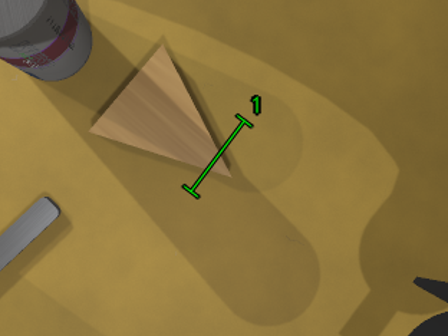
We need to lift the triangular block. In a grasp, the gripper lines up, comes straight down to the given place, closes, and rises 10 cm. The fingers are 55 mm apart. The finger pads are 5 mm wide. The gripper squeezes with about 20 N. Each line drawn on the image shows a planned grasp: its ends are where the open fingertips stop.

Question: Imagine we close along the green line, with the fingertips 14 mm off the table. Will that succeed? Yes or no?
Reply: Yes
